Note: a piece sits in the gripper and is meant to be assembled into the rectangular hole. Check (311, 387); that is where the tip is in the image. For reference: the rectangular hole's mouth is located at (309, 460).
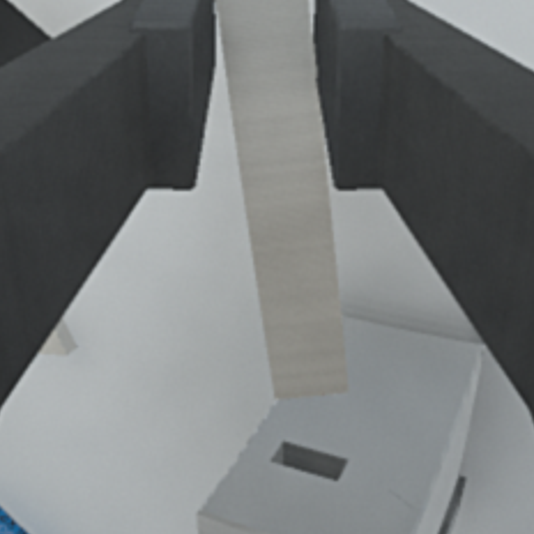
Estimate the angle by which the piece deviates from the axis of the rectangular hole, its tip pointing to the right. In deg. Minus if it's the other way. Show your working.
Tip at (311, 387)
50 mm back along its center line: (280, 146)
If it were straight, that would be at (319, 148)
The difference has a component of 39.3 px to the left
At about 6.56 px/mm, that's 39.3 / 6.56 = 6.0 mm
Its tail end leans asin(6.0 / 50) = 7° that way, so its tip points to the right
=> 7

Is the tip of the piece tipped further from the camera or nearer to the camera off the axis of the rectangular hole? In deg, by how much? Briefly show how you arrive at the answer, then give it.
Tip at (311, 387)
50 mm back along its center line: (280, 146)
If it were straight, that would be at (319, 148)
The difference has a component of 3.0 px further from the camera
At about 2.9 px/mm, that's 3.0 / 2.9 = 1.0 mm
Its tail end leans asin(1.0 / 50) = 1° that way, so its tip points nearer to the camera
=> 1 degree nearer

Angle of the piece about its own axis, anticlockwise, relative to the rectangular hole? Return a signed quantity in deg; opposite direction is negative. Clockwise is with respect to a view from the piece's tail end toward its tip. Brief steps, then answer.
Across its tip, its midline runs from (274, 391) to (347, 383)
Matched to the rectangular hole, that would run from (278, 381) to (345, 393)
So it's rolled about 25° anticlockwise
=> 25

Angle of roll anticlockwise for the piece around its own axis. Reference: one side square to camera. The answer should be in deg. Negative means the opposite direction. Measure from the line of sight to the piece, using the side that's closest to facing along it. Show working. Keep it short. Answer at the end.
Across its tip, its midline runs from (274, 391) to (347, 383)
Square to the camera, that would run from (275, 392) to (347, 383)
So it's rolled about 2° clockwise
=> -2

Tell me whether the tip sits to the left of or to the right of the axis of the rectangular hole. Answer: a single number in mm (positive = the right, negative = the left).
-0.4

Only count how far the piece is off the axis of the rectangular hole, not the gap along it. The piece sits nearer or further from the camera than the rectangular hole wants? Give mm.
Nearer, 1.0 mm.

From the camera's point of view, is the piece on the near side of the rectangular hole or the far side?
The near side.

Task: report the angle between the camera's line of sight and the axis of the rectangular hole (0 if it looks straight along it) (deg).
41

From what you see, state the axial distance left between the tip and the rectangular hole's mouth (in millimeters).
22.2

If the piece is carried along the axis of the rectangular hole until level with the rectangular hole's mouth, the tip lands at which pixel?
(307, 464)
